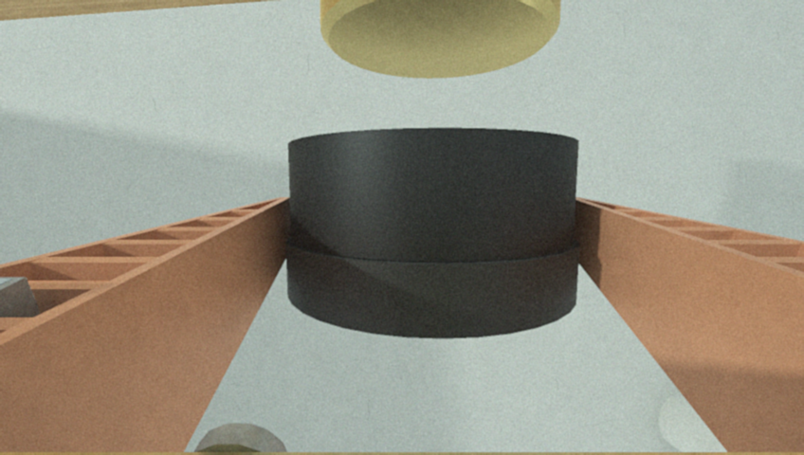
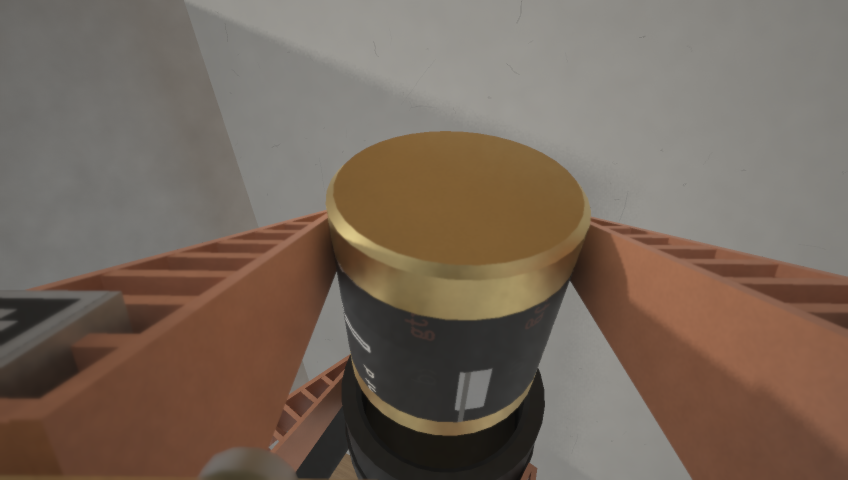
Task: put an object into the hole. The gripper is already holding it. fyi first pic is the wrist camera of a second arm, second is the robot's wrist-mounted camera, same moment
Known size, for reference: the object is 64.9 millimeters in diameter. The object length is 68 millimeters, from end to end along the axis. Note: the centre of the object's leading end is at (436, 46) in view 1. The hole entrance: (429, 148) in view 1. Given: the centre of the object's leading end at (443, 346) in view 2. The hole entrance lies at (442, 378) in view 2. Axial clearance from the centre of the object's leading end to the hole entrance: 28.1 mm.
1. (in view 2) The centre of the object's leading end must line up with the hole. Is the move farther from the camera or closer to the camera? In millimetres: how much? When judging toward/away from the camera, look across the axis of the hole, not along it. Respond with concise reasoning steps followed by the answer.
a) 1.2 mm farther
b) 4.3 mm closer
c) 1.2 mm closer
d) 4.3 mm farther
View 2: leading end at (443, 346), hole at (442, 378)
View 1: leading end at (436, 46), hole at (429, 148)
Let g be the gap along the axis, d the offset away from view 2's camera, and s the offset to the right in view 2
s ≈ -0.8 mm
In view 2 it looks 10.9 mm out along the axis: 0.52 g + 0.86 d = 10.9
In view 1 it looks 28.4 mm out along the axis: 1.0 g - 0.08 d - 0.05 s = 28.4
Solving: g = 28.0 mm, d = -4.3 mm
Answer: d
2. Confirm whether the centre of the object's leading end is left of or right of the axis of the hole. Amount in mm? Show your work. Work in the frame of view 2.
Leading end at (443, 346), hole at (442, 378)
Gap along the axis ≈ 28.1 mm
Pushed straight in, it lands at (439, 387)
Its miss has a component of 1.9 px left
Scale that way ≈ 2.44 px/mm
Offset = 1.9 / 2.44 = 0.8 mm
Answer: left, 0.8 mm
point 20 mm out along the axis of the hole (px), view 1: (430, 80)
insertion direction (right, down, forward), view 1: [0.00, 0.99, 0.12]
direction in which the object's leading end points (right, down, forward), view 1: [0.00, 0.99, 0.11]
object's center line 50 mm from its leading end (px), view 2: (452, 238)
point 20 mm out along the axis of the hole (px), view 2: (444, 350)
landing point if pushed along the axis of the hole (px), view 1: (435, 147)
